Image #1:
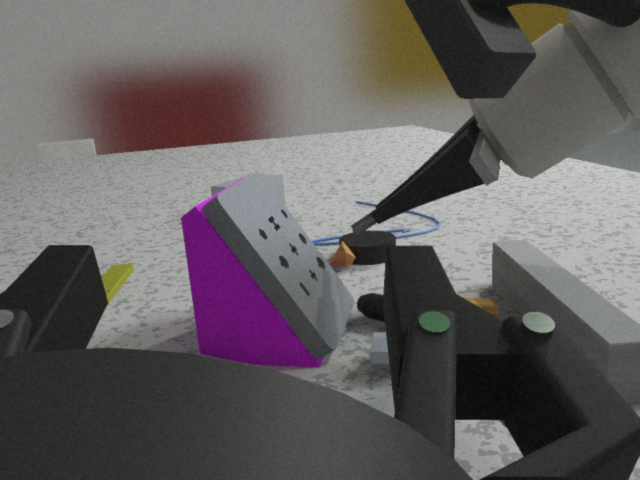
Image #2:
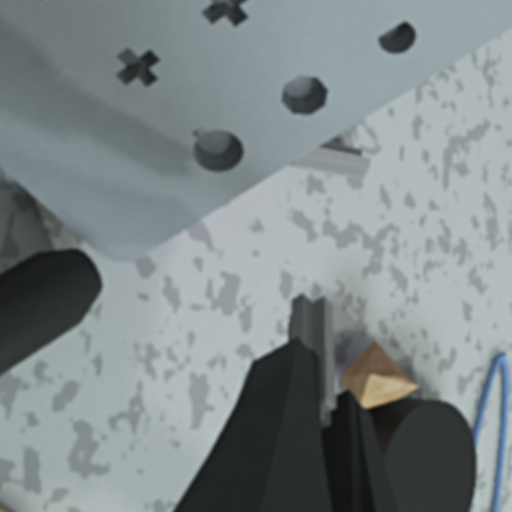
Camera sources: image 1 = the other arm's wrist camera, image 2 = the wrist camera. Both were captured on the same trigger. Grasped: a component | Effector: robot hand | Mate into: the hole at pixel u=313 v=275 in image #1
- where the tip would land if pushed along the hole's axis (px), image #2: [301, 223]
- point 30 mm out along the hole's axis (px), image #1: [355, 247]
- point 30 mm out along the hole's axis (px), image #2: [118, 176]
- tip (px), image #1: [354, 230]
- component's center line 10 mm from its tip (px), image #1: [366, 222]

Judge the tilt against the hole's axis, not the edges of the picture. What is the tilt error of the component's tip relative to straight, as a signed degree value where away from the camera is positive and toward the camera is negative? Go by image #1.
+8°

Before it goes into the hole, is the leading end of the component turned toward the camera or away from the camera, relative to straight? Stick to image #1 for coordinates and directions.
away
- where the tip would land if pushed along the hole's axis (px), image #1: [326, 249]
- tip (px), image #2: [310, 308]
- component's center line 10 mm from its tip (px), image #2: [310, 347]
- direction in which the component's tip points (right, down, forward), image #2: [0.01, -0.52, 0.86]

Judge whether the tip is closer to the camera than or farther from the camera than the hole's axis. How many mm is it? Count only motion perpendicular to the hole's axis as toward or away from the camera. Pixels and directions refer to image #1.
43 mm farther

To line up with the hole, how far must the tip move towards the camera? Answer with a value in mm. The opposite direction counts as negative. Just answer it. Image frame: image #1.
43

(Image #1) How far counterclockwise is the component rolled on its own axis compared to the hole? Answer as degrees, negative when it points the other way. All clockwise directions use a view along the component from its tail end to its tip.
0

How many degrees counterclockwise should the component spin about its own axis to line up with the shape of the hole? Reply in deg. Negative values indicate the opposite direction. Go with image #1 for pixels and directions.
0
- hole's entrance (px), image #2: [137, 67]
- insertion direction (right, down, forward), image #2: [-0.06, -0.62, 0.78]

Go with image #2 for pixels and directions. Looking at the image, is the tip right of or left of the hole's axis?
right
